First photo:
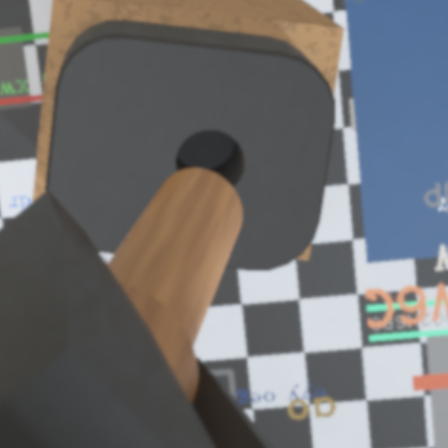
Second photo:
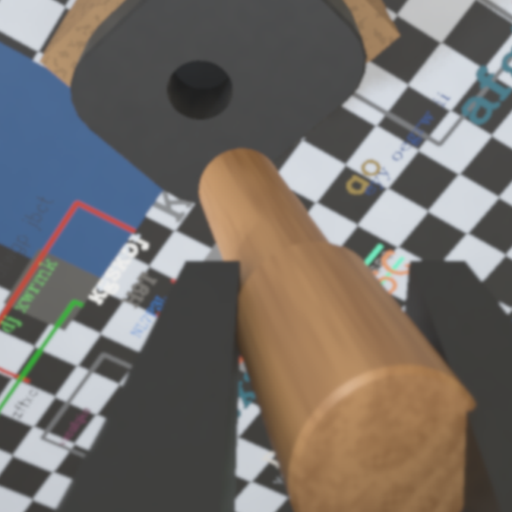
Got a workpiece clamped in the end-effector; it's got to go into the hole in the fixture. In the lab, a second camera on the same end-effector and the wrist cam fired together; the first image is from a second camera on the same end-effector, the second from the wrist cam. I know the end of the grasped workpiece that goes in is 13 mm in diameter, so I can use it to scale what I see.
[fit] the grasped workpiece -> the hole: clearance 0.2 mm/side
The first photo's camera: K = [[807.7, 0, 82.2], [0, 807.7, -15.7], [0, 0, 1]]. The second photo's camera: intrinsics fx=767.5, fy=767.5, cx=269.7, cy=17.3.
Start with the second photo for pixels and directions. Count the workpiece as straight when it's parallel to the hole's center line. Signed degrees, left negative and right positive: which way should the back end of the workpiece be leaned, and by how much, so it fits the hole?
-10°
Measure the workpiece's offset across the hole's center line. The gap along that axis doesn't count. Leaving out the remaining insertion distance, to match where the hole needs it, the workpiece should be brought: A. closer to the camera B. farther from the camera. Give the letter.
B
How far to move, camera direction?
0.9 mm away from the camera.
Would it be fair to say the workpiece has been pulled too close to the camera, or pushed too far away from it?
pulled
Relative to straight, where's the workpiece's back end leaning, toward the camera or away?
It's leaning toward the camera.
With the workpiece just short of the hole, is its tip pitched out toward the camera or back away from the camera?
Back away from the camera
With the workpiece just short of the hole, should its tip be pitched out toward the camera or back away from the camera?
Out toward the camera
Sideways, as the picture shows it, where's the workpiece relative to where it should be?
Too far right
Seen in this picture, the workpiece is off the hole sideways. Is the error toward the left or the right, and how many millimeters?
Toward the right, 8.0 mm
